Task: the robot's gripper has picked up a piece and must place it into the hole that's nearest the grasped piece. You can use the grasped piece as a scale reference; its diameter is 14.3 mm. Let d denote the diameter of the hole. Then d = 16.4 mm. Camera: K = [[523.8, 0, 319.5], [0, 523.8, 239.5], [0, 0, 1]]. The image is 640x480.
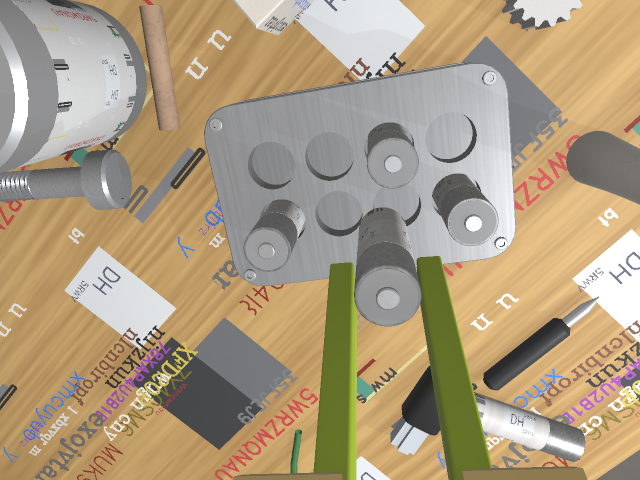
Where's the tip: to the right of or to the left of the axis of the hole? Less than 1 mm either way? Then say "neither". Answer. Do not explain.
left
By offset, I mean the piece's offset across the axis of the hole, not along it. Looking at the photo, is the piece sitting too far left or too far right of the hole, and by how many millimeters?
Too far left, 5 mm
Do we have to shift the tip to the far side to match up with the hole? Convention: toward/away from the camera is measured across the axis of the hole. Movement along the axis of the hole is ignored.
no
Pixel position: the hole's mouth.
[396, 205]
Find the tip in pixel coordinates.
[382, 229]
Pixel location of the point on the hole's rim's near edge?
[393, 182]
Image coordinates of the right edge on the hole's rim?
[420, 202]
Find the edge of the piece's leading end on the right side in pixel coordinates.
[406, 226]
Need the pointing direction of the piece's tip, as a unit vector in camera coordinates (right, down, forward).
[0.09, -0.30, 0.95]
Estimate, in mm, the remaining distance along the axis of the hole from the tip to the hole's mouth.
Hard to tell from nearly end-on: about 17 to 36 mm. A side view would help.
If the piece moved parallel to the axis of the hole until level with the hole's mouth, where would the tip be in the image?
[381, 210]
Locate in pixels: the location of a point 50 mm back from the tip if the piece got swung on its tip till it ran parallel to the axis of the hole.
[387, 299]
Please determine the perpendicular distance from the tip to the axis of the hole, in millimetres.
6 mm
